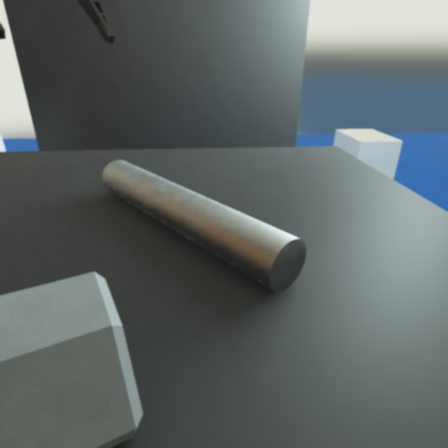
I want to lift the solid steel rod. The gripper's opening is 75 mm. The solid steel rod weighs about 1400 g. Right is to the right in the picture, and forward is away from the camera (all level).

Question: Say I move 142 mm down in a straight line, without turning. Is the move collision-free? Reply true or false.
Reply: false
